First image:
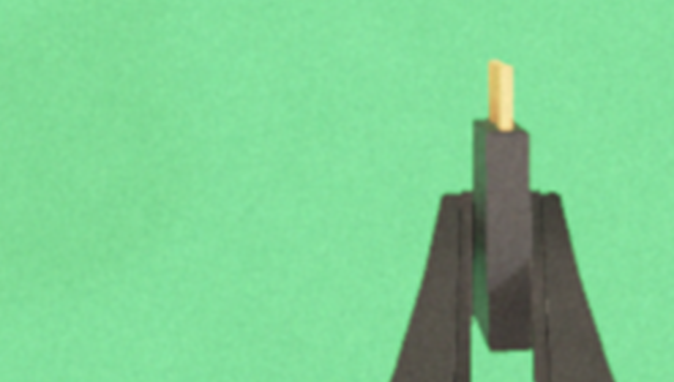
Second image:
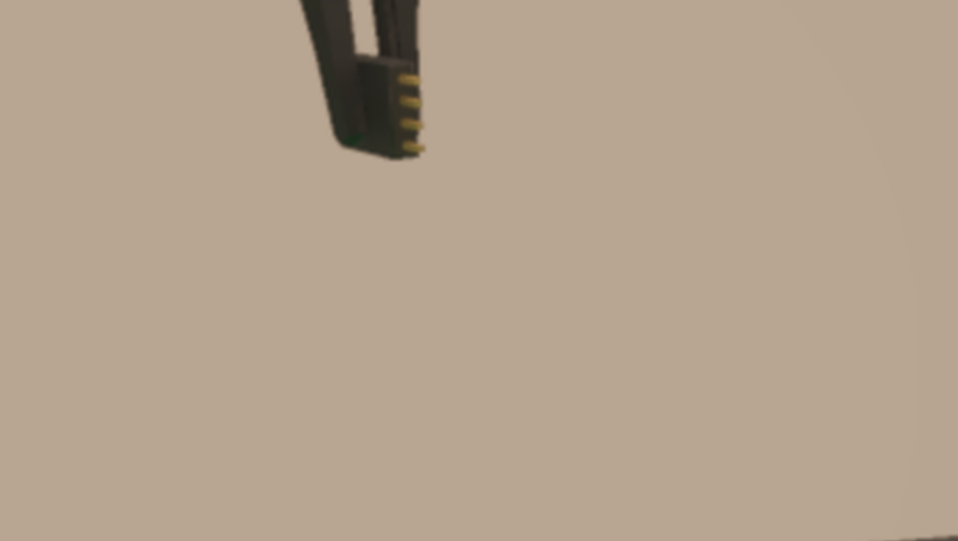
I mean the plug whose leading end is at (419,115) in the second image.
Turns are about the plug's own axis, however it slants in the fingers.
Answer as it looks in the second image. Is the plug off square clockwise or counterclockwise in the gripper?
counterclockwise
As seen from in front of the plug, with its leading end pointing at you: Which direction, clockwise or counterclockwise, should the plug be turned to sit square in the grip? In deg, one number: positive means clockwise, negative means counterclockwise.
6.6
